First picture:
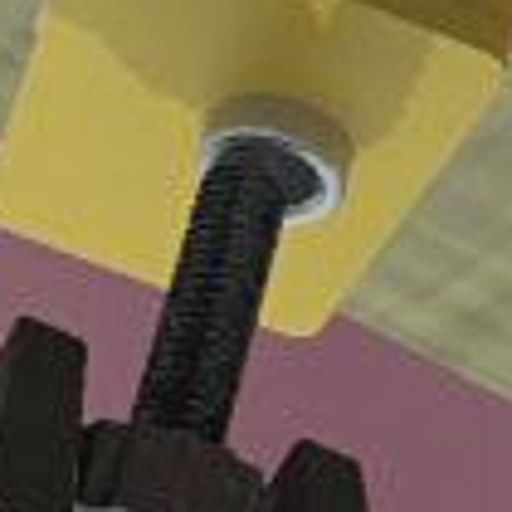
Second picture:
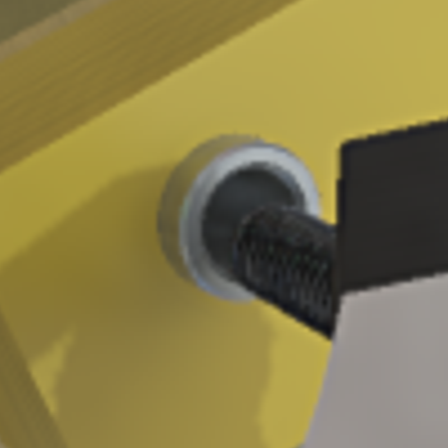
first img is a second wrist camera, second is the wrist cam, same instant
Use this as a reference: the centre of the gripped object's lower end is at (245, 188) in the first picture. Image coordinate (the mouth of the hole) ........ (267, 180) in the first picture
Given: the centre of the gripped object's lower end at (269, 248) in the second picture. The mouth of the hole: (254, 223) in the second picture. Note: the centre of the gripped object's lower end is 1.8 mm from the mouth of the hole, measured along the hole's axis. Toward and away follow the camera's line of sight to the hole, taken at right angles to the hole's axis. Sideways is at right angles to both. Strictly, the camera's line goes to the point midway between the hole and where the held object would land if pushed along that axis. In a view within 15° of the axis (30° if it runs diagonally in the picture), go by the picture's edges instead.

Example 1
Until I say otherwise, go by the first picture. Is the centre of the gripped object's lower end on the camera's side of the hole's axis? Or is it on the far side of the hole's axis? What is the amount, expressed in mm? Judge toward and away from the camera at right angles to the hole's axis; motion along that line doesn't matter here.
0.6 mm to the camera's side

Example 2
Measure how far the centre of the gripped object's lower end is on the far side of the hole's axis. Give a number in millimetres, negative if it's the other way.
-0.6

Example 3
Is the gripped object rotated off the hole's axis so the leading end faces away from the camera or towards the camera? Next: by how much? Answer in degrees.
3 degrees away

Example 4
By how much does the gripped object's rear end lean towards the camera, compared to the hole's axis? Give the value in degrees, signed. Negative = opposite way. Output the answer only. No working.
3

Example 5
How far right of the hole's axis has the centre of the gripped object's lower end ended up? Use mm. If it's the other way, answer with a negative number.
-1.7

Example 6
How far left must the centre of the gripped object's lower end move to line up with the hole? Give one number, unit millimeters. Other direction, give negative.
-1.7

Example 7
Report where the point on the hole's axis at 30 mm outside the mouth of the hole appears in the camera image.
(179, 483)

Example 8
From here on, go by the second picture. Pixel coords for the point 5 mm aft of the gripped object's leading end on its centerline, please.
(299, 264)

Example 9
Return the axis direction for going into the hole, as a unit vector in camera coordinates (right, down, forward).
[-0.51, -0.15, 0.85]

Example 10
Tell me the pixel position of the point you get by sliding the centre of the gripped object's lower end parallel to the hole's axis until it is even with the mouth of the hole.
(258, 243)

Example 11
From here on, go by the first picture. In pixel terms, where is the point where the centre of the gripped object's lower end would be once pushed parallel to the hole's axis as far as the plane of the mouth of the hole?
(250, 171)

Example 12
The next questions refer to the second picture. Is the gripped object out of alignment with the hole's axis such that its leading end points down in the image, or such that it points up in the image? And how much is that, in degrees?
2 degrees up
